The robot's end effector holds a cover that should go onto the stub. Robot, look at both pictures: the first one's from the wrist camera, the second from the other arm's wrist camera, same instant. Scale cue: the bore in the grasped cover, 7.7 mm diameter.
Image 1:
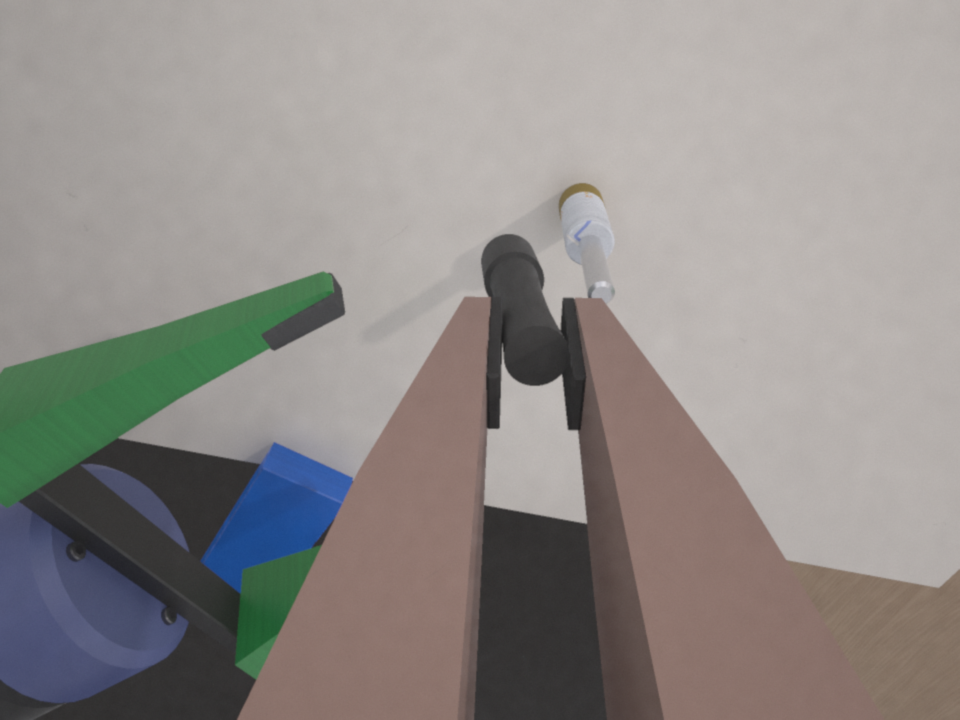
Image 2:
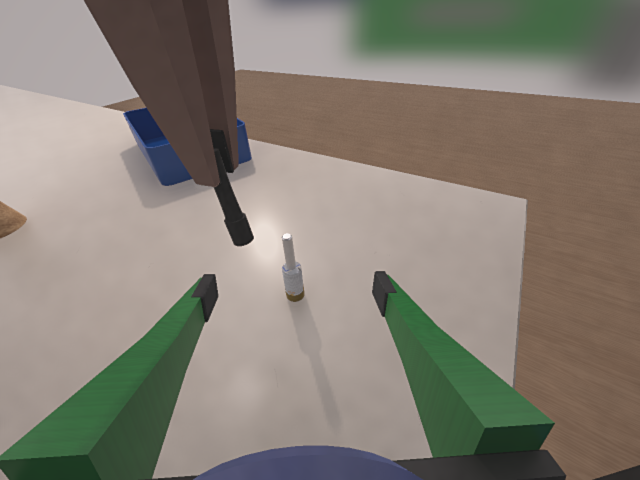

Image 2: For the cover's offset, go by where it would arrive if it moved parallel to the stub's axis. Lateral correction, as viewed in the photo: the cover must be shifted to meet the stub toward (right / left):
Right
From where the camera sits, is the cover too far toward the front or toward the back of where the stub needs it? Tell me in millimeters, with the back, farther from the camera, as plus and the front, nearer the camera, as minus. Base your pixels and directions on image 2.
-11.7 mm
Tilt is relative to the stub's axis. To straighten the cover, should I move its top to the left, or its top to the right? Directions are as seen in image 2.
Top to the right
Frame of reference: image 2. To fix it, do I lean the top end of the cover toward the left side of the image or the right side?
Right side
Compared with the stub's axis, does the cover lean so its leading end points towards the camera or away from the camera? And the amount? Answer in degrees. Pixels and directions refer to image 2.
towards, 10°
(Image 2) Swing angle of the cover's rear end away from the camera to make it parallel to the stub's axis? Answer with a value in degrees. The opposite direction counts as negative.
-10
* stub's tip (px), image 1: (601, 295)
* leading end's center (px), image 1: (508, 260)
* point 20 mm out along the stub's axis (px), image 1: (611, 336)
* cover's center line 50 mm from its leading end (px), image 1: (533, 345)
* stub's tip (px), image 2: (286, 236)
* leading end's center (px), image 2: (243, 240)
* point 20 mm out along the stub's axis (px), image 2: (283, 212)
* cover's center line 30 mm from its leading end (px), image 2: (226, 195)
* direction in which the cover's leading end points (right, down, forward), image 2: [0.18, 0.83, 0.53]
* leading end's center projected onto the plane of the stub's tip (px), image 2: (248, 255)
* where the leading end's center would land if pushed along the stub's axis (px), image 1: (508, 237)
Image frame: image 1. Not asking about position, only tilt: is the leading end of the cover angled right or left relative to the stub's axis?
left
